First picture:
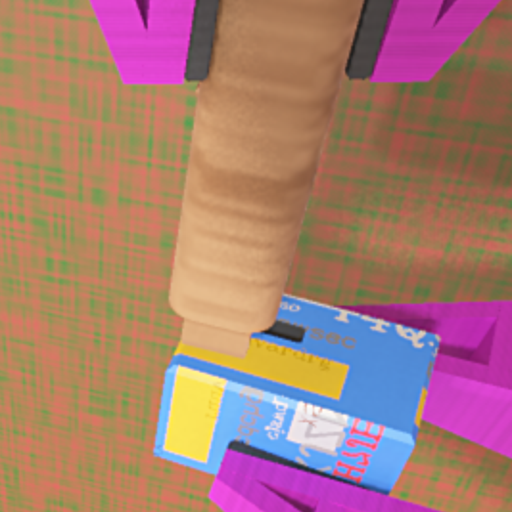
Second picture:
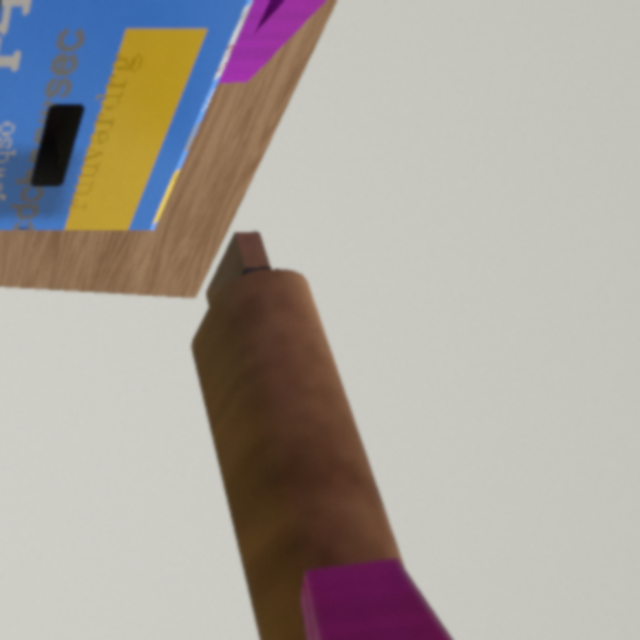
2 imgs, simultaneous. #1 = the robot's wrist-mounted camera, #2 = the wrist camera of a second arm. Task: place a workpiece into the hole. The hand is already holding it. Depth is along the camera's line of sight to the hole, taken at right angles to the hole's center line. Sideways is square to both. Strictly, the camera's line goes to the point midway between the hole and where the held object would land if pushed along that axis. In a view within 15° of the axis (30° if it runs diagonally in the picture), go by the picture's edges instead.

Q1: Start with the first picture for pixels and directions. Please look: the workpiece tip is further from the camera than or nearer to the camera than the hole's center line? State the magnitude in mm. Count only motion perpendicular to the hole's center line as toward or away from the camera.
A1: Nearer, 12.6 mm
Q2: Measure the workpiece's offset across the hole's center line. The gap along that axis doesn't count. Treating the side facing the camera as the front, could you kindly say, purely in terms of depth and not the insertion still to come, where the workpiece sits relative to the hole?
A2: In front of it
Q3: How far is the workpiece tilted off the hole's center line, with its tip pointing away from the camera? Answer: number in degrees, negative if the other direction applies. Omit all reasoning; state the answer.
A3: -1
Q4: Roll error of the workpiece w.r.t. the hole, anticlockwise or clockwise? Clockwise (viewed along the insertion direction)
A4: Anticlockwise
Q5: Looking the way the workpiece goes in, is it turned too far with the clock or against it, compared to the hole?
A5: Against it
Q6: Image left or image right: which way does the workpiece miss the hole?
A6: Image left
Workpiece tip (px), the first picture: [214, 345]
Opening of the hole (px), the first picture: [271, 327]
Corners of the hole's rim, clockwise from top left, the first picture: [242, 310], [306, 328], [301, 344], [236, 325]
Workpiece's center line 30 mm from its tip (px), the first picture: [274, 58]
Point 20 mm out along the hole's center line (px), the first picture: [311, 178]
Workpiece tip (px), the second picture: [230, 262]
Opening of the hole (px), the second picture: [56, 147]
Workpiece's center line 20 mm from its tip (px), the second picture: [296, 495]
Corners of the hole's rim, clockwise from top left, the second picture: [49, 104], [86, 104], [62, 186], [29, 186]
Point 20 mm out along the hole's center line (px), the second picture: [95, 357]
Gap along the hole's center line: 7.9 mm
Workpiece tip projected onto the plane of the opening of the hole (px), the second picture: [208, 189]
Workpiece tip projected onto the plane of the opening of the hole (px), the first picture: [203, 396]
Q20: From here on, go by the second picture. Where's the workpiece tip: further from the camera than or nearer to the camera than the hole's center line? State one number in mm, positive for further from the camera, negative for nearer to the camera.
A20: 9.5
